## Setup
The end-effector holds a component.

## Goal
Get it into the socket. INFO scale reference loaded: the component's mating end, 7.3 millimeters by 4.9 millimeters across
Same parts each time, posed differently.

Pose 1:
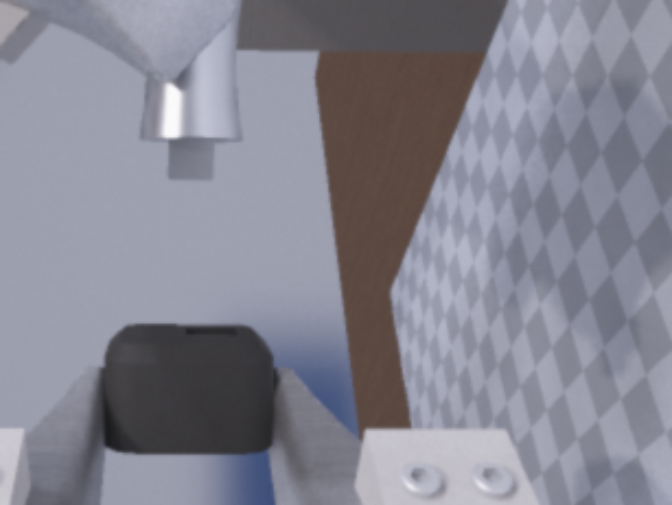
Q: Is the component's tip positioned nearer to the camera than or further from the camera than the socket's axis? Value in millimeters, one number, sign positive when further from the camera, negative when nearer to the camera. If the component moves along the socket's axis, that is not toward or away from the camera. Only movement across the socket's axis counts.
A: -0.4
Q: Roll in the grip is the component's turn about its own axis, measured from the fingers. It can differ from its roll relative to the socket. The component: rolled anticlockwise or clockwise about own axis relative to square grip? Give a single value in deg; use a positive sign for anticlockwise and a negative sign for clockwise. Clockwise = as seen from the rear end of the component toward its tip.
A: 0
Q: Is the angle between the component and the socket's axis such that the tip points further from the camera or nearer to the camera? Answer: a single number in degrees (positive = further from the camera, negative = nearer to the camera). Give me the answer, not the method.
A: -2
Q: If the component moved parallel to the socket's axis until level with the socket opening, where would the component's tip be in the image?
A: (188, 331)

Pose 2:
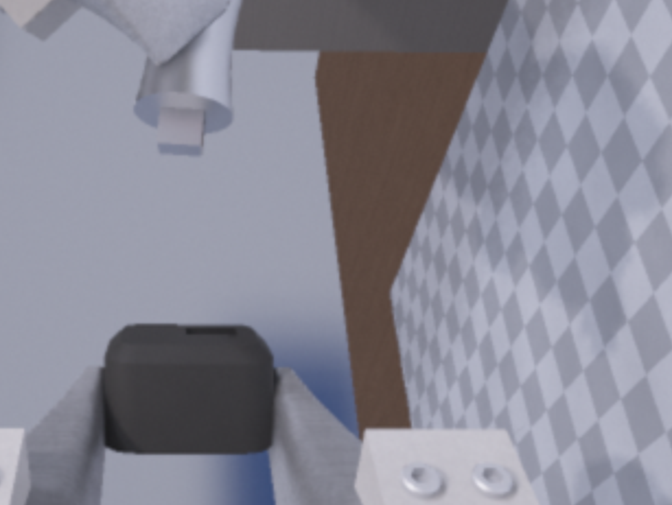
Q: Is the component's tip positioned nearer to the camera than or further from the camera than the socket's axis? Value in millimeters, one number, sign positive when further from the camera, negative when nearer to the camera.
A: 2.6
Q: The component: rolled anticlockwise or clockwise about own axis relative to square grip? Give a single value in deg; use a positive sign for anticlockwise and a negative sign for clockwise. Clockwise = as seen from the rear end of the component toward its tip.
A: -1
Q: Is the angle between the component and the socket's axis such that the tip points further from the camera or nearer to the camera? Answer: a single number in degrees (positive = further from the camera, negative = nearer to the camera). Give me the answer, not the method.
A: -22
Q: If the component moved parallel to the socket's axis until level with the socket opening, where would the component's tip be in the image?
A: (177, 327)

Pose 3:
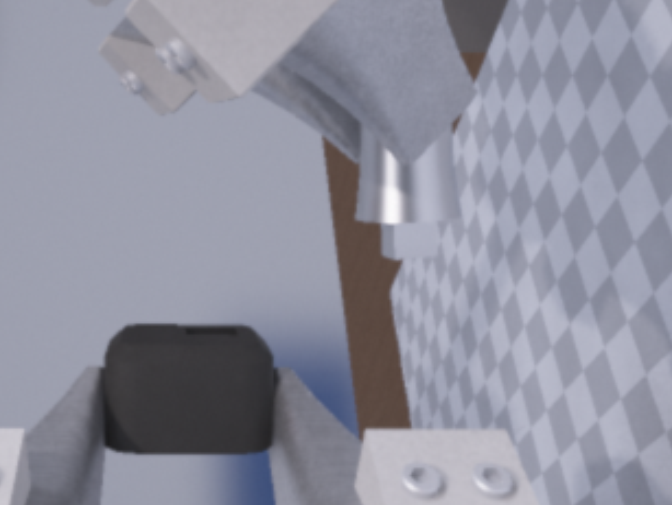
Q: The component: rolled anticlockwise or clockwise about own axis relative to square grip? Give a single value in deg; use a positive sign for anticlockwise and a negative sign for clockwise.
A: 0
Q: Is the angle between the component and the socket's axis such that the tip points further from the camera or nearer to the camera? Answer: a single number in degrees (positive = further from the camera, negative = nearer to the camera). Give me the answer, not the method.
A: 2
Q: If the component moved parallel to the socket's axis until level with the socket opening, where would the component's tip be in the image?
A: (407, 334)

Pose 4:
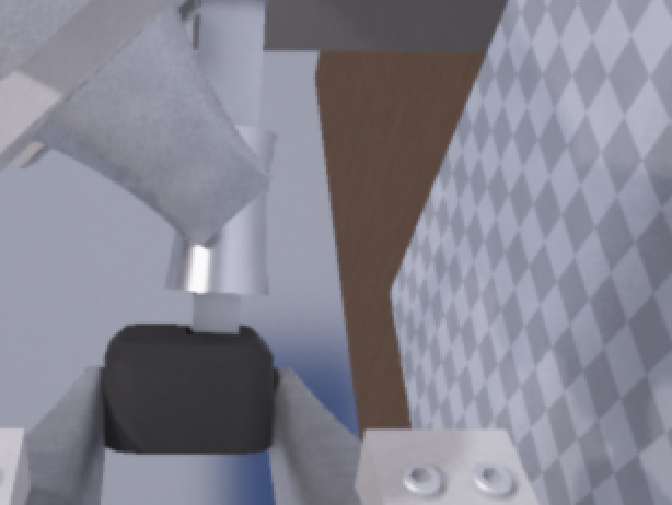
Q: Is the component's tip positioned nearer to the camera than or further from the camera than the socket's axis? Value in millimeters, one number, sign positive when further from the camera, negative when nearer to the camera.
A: -3.6
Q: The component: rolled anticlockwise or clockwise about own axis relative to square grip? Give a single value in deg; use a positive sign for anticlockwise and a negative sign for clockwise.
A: 0
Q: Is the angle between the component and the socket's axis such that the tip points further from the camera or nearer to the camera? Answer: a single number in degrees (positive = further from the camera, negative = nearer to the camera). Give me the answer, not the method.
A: -8
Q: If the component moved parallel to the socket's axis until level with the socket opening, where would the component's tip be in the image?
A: (214, 335)

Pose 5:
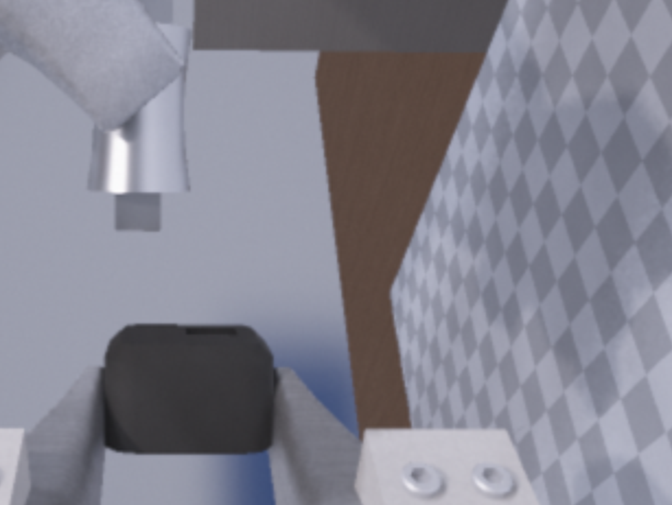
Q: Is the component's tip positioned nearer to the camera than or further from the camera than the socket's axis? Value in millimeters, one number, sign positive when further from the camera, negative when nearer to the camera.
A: -0.2
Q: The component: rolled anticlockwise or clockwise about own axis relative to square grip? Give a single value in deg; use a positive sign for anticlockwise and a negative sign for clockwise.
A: 0
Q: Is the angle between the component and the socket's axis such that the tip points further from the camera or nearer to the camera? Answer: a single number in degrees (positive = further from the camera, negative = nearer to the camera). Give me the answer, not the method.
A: 0
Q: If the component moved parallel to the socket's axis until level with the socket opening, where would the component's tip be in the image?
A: (137, 330)

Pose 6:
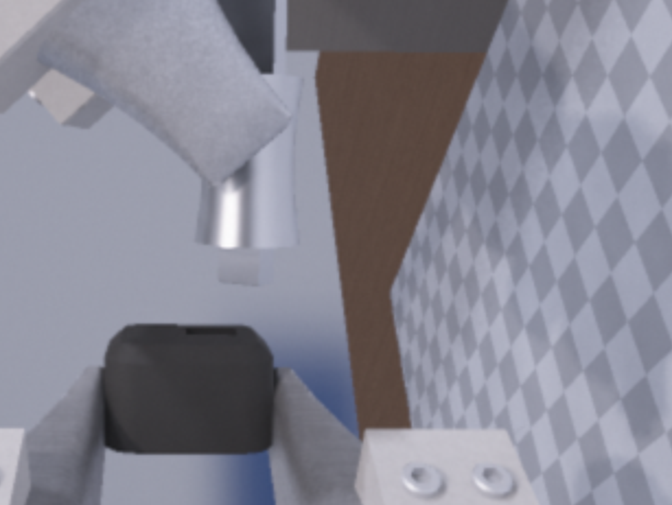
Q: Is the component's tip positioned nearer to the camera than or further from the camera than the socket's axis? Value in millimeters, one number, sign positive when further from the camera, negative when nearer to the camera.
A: -4.0
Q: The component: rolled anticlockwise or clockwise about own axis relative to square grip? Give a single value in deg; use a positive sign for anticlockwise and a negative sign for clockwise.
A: -25
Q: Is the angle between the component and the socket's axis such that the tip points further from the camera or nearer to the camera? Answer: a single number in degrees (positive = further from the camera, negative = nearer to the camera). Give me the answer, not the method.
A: 0
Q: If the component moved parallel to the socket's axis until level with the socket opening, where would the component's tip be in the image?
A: (244, 336)

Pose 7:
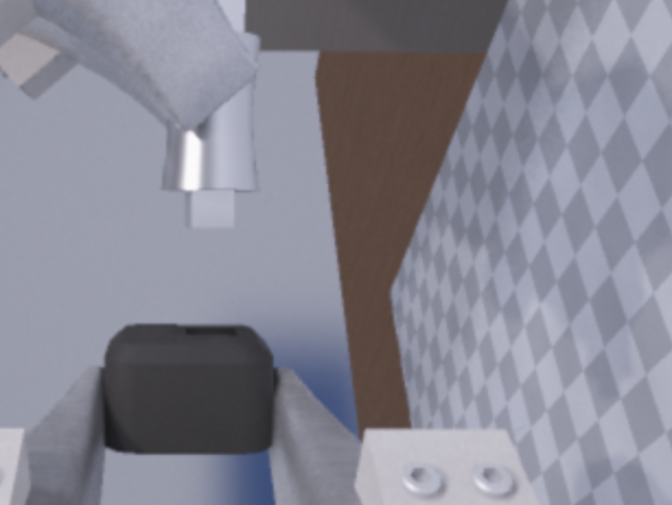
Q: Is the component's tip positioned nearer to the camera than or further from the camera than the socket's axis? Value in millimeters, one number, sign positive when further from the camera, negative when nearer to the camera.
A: 5.5
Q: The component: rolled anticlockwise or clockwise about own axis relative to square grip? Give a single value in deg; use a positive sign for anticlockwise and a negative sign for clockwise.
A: 12
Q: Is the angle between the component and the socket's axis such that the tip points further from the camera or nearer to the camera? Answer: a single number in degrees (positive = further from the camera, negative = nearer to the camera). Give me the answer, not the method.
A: -4
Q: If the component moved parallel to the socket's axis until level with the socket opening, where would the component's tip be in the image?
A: (207, 324)

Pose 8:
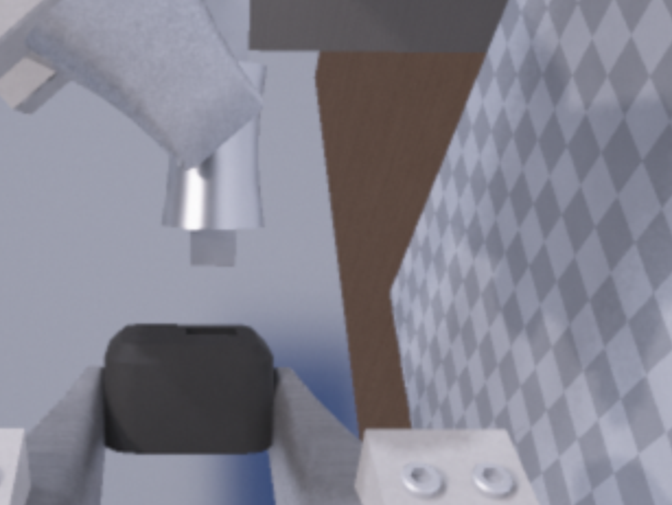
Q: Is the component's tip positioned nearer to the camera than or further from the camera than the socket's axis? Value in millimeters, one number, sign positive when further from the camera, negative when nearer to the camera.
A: 0.0
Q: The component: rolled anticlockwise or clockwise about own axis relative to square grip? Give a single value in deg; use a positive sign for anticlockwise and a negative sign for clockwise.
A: 0
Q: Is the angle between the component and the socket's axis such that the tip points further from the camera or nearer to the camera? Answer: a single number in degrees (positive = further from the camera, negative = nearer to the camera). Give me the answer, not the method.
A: 0
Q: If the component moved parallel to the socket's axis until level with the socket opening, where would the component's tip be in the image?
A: (211, 331)
